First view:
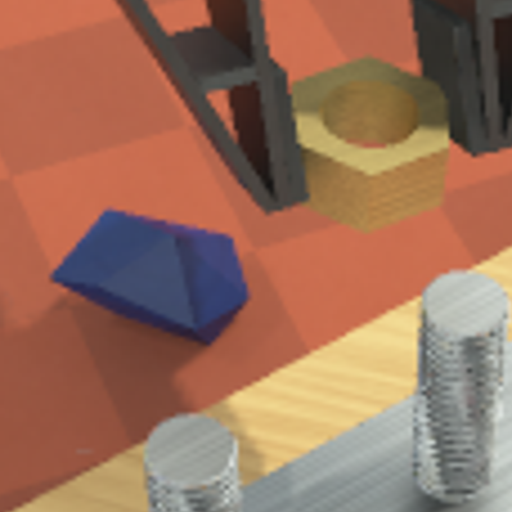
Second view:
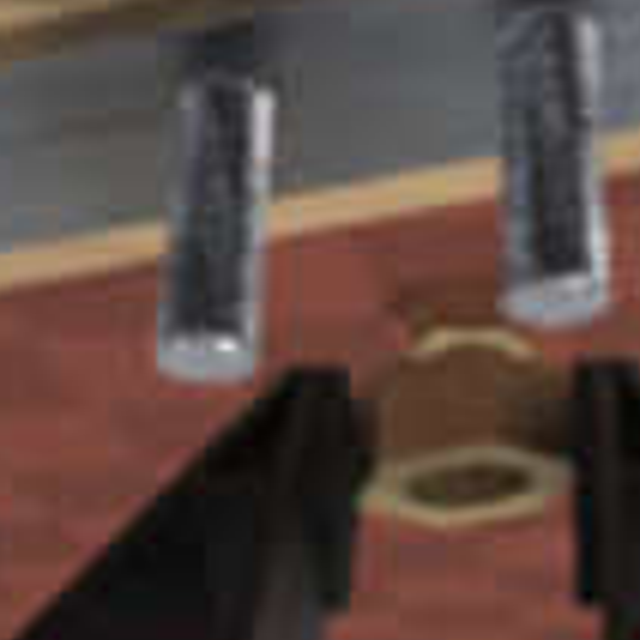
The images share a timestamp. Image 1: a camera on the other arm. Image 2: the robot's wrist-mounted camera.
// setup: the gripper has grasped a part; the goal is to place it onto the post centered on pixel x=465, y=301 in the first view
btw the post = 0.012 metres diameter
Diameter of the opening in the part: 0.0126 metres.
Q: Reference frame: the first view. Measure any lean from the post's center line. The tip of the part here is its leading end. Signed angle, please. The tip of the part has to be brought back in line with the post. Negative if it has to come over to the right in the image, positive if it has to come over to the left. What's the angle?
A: -3°
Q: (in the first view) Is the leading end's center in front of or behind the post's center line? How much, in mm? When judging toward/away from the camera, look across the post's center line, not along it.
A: 7.6 mm behind
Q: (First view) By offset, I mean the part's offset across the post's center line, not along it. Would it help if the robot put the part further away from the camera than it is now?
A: No
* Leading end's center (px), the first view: [364, 174]
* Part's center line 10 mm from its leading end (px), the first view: [370, 114]
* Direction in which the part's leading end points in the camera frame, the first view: [-0.03, 0.64, 0.76]
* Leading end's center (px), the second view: [459, 389]
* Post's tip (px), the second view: [557, 303]
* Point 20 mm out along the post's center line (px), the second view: [563, 475]
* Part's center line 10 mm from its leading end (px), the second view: [466, 485]
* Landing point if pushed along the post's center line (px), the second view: [458, 254]
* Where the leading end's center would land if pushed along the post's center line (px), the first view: [362, 254]
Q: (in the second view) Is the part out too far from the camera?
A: No
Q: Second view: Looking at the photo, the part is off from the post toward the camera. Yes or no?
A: Yes
